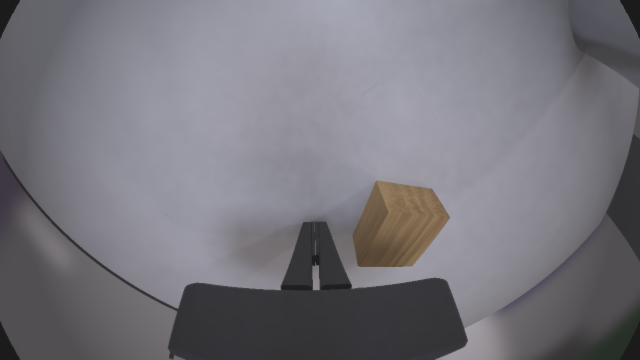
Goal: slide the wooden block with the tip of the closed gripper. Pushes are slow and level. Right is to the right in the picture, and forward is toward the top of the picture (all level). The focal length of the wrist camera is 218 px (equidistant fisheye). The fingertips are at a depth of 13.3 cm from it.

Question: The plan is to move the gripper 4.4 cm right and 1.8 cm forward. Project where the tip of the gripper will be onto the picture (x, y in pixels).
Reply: [388, 203]

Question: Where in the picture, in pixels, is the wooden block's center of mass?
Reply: [397, 228]

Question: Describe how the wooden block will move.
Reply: It slides, and turns clockwise by about 25° (seen from above).
